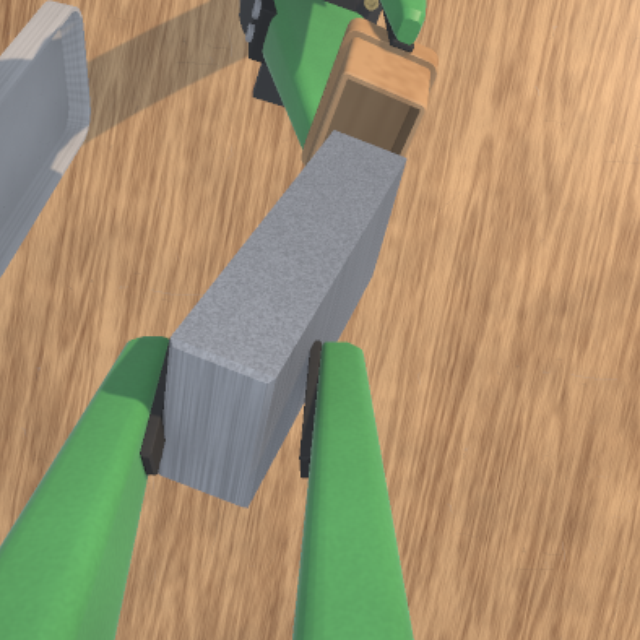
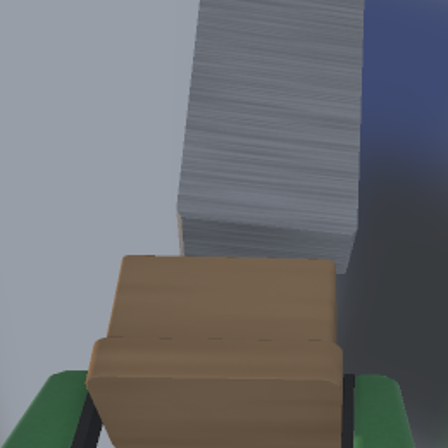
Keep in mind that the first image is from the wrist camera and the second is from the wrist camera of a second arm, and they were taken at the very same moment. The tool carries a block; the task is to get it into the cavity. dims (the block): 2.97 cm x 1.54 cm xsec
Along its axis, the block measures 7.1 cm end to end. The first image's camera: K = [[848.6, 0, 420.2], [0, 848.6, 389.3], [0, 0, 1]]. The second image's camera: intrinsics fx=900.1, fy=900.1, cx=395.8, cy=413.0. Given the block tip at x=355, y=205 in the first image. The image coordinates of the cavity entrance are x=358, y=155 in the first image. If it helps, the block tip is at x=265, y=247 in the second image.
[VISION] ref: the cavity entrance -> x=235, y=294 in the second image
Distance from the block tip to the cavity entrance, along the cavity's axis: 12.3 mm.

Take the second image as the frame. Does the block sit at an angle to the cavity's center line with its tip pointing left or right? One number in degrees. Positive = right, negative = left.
1
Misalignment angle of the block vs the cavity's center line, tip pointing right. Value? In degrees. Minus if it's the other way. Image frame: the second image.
1
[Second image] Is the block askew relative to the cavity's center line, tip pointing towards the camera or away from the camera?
Away
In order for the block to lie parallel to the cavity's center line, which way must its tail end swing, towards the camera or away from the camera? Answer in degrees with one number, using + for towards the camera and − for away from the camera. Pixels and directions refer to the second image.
-12
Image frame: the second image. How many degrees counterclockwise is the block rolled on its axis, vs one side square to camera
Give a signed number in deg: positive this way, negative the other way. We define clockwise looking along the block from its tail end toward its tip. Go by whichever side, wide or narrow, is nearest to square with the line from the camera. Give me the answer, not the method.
0
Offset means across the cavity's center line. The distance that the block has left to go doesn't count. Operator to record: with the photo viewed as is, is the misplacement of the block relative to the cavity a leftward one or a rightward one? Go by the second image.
Rightward
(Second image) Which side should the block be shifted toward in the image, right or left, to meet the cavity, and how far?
Left, 4.3 mm
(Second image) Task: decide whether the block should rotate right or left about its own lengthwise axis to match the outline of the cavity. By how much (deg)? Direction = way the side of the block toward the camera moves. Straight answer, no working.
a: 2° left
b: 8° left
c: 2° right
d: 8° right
b
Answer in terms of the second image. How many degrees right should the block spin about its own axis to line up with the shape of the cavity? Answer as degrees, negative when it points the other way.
-8
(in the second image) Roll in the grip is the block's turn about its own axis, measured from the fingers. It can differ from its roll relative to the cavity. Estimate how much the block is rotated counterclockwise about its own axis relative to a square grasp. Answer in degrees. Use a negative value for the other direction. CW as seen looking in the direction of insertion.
-13
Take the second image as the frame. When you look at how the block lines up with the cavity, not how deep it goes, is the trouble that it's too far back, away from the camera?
Yes
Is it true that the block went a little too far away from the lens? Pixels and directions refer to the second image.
Yes
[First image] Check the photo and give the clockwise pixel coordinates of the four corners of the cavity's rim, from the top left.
x=347, y=78, x=420, y=109, x=368, y=223, x=301, y=197
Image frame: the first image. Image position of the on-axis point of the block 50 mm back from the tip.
x=264, y=347
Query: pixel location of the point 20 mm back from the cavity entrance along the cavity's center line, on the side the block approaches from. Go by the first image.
x=348, y=206
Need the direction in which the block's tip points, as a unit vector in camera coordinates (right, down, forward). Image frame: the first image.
[0.24, -0.63, 0.74]
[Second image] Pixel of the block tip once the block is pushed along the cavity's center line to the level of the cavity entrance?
x=260, y=302
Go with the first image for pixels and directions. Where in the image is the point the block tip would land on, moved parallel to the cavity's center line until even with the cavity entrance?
x=361, y=174
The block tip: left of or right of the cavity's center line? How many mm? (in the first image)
Right, 1.4 mm
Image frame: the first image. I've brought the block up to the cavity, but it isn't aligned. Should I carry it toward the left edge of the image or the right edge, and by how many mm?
The left edge, 1.4 mm
